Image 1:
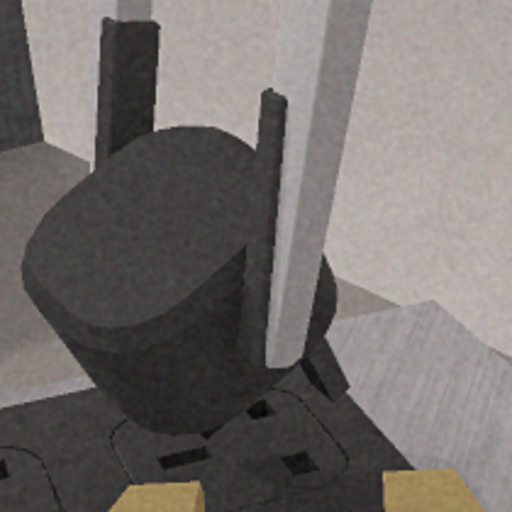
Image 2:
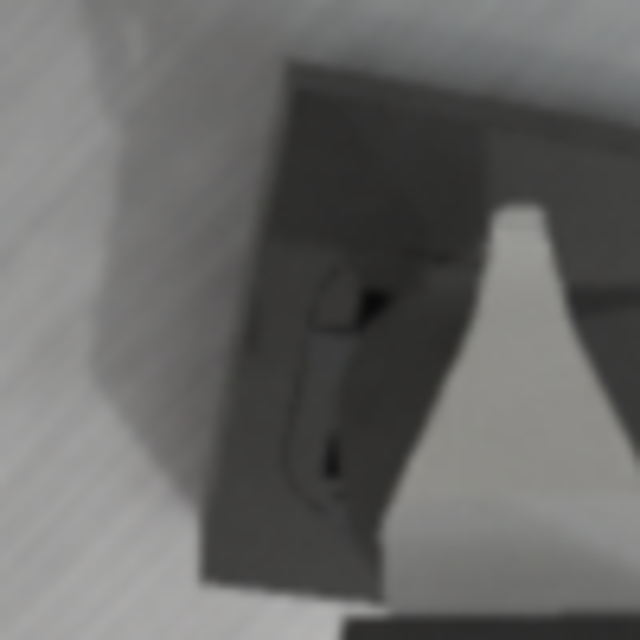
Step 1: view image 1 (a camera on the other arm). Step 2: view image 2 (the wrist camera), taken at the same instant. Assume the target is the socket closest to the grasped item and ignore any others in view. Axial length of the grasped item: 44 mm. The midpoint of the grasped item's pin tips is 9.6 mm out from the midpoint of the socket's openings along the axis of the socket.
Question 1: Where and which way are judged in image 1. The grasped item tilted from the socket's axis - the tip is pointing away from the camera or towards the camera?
Away

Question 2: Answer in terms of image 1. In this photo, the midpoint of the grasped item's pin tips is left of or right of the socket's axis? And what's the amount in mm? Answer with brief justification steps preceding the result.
Tip at (251, 391), socket at (226, 447)
Gap along the axis ≈ 9.6 mm
Pushed straight in, it lands at (256, 440)
Its miss has a component of 30.3 px right
Scale that way ≈ 5.8 px/mm
Offset = 30.3 / 5.8 = 5.2 mm
=> Right, 5.2 mm

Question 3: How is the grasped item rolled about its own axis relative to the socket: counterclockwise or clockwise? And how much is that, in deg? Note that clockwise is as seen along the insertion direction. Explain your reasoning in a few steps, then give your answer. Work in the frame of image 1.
Across its tip, its midline runs from (200, 436) to (300, 347)
Matched to the socket, that would run from (192, 426) to (309, 356)
So it's rolled about 14° counterclockwise
=> Counterclockwise, 14°
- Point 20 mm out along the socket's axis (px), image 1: (214, 343)
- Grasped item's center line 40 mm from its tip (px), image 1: (159, 240)
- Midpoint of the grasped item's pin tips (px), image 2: (393, 418)
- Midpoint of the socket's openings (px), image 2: (423, 396)
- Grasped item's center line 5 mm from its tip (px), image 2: (413, 423)
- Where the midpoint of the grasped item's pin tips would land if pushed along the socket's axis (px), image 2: (385, 391)
